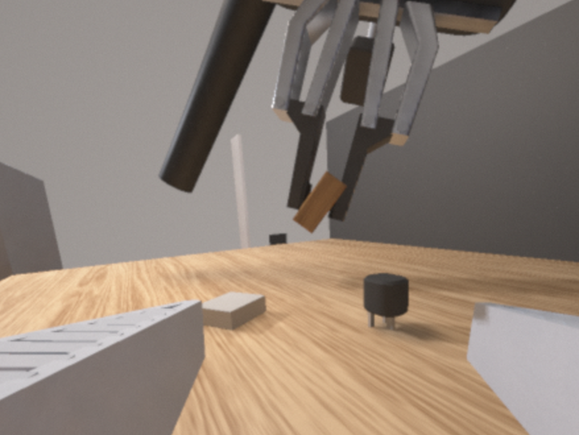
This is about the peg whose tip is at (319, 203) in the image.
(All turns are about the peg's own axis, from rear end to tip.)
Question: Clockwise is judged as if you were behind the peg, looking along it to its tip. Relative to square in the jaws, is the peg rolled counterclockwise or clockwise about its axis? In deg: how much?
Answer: 22° counterclockwise
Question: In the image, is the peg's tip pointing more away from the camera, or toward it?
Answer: toward
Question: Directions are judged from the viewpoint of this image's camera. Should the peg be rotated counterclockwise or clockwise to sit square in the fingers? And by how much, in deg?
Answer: 22° counterclockwise
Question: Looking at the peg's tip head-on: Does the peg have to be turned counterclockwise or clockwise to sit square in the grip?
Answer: counterclockwise
